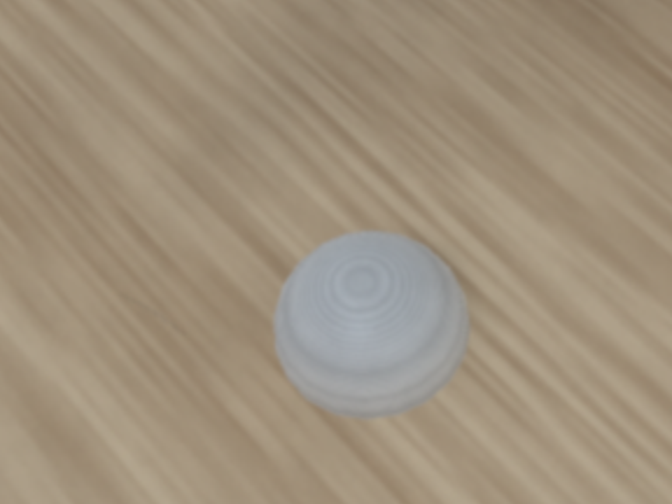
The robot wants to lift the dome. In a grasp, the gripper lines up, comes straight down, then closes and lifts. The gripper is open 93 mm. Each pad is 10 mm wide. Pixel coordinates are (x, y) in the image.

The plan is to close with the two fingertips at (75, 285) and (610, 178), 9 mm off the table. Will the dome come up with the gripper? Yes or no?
No
